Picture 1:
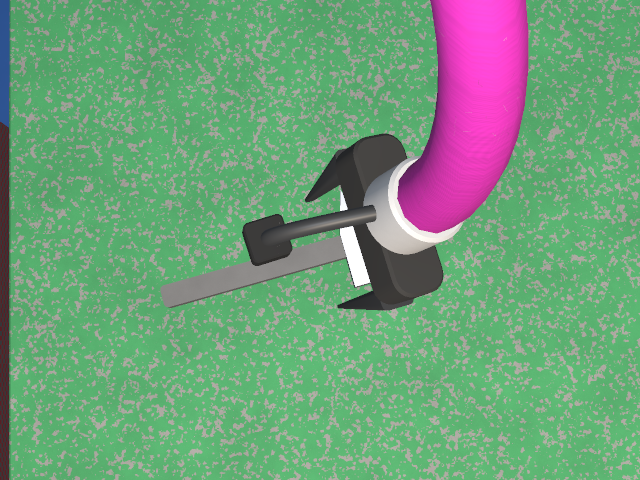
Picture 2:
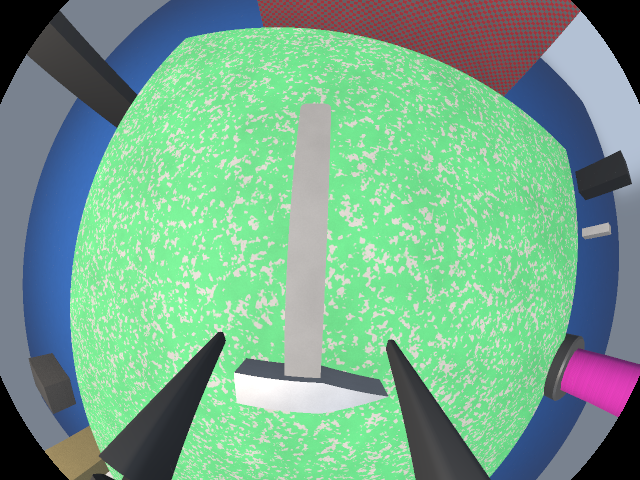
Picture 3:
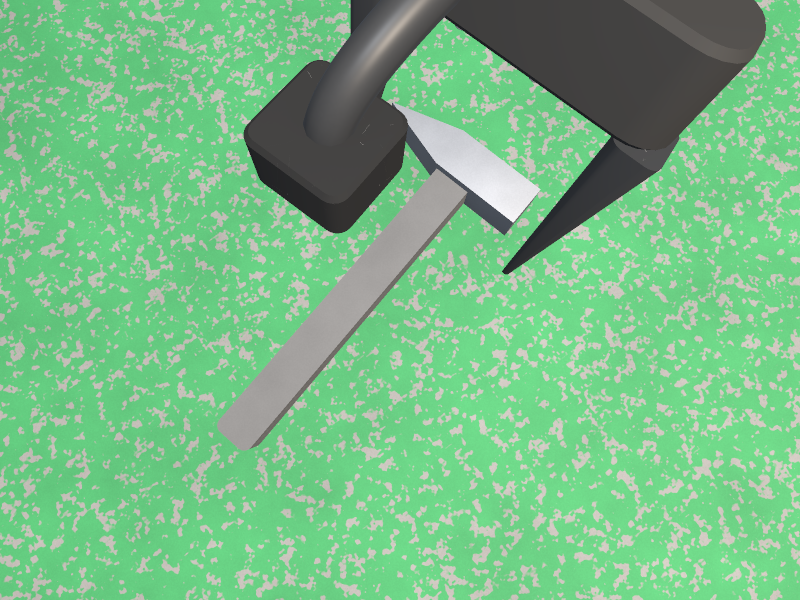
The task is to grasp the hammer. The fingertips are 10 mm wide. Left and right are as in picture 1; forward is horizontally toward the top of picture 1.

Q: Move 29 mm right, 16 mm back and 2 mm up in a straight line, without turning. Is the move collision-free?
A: No.
